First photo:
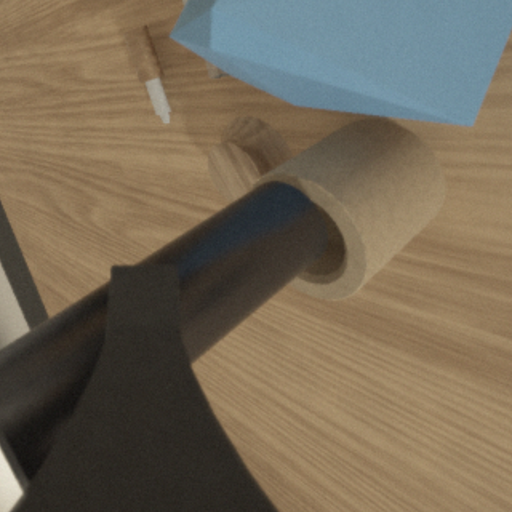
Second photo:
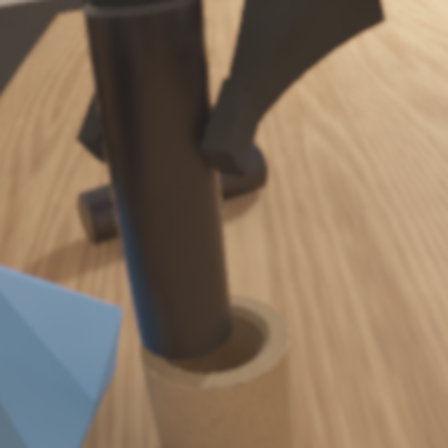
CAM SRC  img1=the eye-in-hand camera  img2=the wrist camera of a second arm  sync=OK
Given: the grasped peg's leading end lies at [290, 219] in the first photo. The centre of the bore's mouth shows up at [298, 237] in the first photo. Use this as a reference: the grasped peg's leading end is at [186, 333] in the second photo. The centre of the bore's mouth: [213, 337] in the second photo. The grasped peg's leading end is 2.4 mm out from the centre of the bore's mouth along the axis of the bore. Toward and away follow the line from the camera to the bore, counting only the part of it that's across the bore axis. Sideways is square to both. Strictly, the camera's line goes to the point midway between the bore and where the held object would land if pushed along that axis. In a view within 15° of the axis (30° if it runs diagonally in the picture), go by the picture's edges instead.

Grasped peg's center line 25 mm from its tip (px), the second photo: [175, 259]
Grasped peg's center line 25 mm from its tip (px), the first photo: [233, 260]
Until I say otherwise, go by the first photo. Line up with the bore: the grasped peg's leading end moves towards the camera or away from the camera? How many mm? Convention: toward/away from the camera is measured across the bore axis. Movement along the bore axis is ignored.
5 mm away
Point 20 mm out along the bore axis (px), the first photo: [256, 270]
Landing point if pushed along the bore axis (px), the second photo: [187, 339]
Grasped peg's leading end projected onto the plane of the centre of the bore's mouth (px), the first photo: [294, 216]
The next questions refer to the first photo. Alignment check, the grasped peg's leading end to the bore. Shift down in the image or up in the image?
Down
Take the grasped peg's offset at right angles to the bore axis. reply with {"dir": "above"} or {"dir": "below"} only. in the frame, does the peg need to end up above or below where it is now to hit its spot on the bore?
{"dir": "below"}
